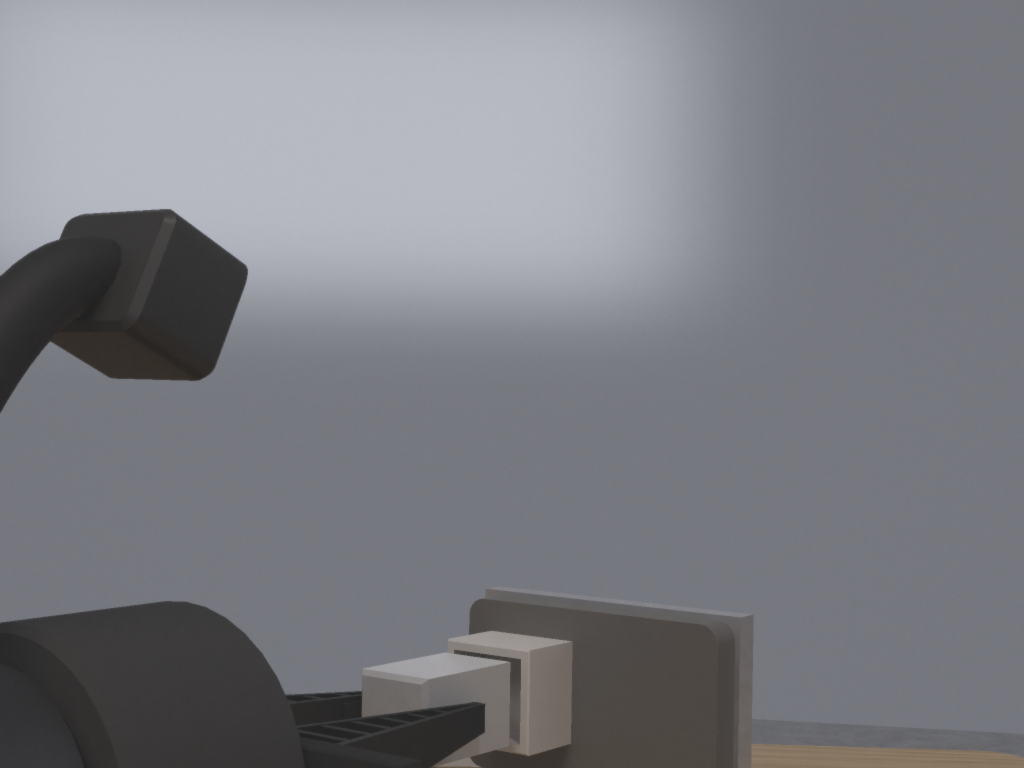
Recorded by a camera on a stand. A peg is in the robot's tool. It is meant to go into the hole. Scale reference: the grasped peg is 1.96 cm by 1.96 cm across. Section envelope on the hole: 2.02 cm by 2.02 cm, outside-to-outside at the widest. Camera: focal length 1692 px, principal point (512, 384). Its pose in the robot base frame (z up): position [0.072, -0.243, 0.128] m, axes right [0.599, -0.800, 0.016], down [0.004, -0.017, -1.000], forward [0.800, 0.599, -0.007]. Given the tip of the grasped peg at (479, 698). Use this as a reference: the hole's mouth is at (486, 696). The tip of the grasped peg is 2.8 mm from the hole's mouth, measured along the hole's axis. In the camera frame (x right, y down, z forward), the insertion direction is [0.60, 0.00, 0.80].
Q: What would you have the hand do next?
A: It's lined up and straight, so push it straight in.
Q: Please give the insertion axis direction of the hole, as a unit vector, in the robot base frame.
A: [1.00, 0.00, 0.00]
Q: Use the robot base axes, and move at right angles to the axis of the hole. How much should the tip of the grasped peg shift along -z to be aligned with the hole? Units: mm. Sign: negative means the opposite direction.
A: 0.1
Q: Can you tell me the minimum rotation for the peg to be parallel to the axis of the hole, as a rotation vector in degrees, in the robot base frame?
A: [0, 0, 0]
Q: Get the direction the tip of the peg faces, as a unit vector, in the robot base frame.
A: [1.00, 0.00, 0.00]
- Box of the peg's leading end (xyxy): [450, 657, 509, 739]
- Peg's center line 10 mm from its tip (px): (453, 704)
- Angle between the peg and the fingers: 0°
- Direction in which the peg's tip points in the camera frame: [0.60, 0.00, 0.80]
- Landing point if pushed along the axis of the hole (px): (486, 696)
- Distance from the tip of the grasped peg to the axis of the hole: 0.1 mm
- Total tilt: 0°
